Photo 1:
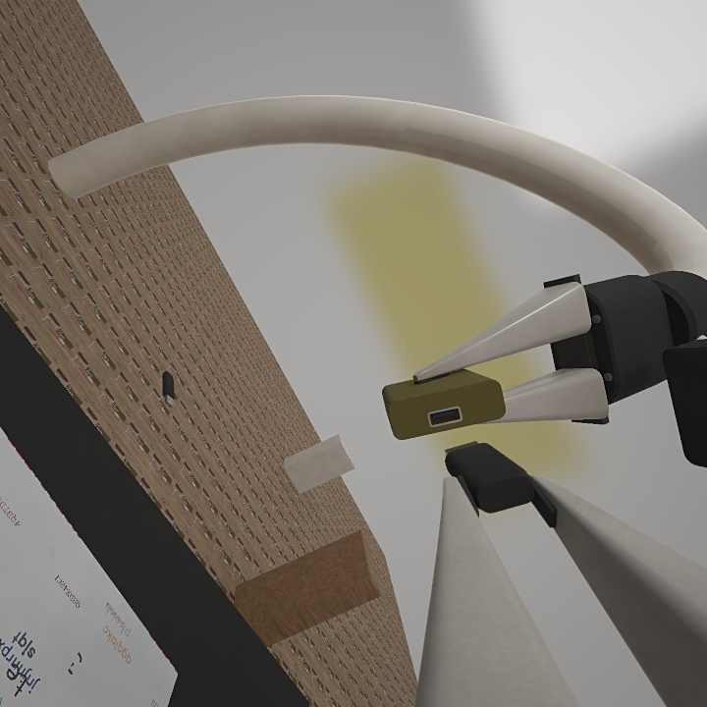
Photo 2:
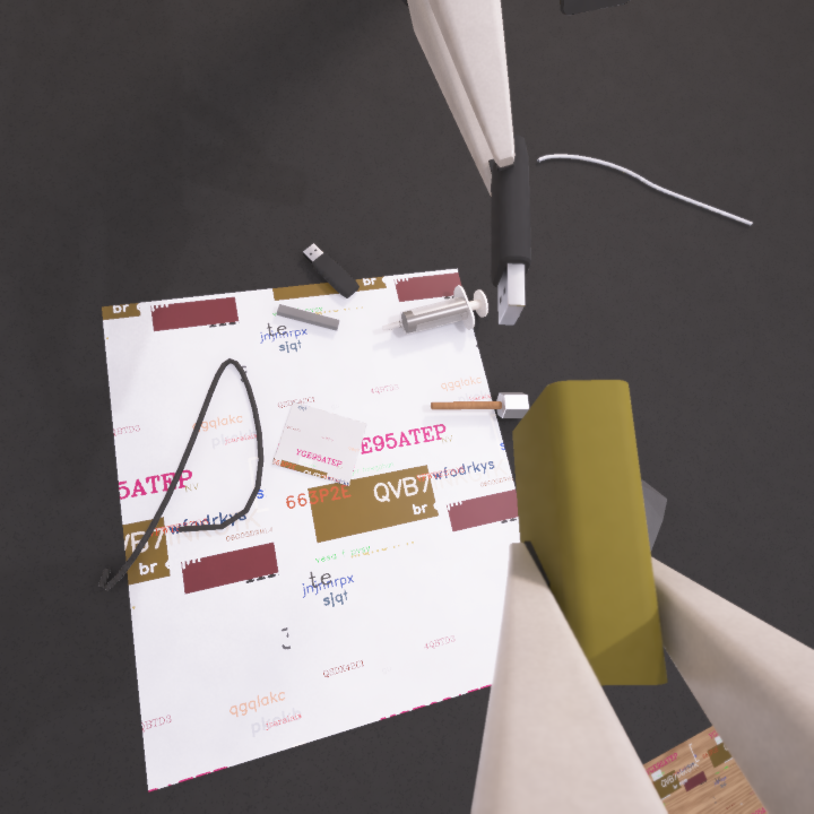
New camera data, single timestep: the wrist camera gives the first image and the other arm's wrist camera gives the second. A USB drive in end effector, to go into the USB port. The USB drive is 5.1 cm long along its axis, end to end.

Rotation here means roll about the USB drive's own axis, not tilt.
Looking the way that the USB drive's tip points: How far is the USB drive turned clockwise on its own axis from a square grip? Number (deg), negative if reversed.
-15

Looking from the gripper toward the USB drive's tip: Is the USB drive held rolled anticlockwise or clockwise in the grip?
Anticlockwise

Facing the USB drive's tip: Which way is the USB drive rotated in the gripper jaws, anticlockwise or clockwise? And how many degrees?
15° clockwise

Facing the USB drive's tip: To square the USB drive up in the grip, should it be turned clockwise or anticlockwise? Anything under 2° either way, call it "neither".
Anticlockwise
